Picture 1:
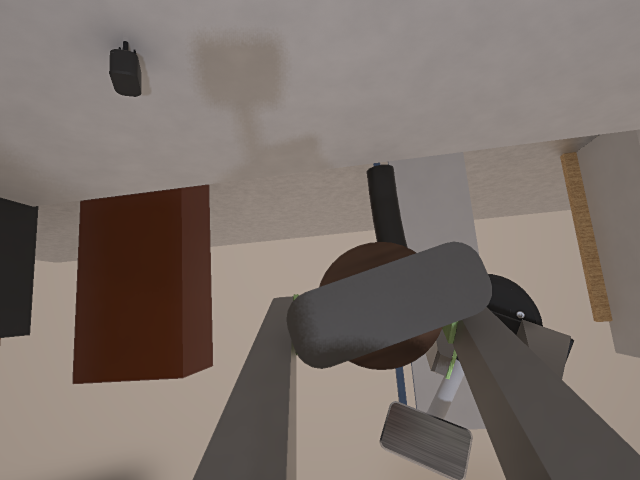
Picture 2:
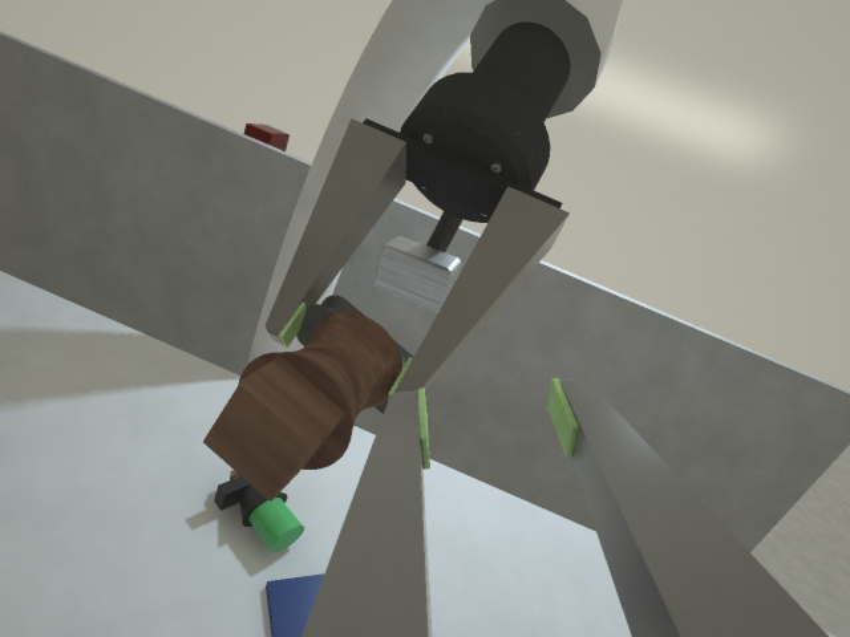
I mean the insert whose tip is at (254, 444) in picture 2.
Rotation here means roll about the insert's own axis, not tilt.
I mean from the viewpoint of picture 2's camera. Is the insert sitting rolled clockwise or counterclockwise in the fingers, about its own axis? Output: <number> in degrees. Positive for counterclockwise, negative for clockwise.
-14.8
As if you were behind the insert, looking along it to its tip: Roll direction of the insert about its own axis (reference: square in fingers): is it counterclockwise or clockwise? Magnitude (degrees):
14.8° counterclockwise
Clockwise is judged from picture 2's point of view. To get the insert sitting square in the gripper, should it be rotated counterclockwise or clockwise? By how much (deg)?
14.8° counterclockwise
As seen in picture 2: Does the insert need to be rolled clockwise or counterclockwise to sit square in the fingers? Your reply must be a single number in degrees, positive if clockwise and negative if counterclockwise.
-14.8
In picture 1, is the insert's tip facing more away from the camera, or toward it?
Away
